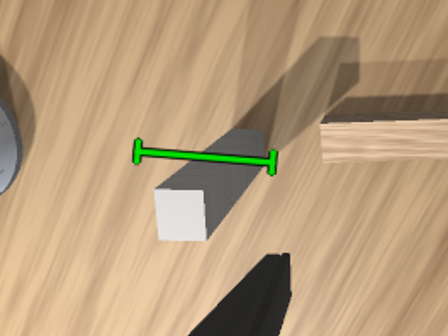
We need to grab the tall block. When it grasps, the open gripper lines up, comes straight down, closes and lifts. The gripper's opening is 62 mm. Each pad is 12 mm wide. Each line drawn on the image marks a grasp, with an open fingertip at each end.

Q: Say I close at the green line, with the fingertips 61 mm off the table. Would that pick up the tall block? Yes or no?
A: Yes
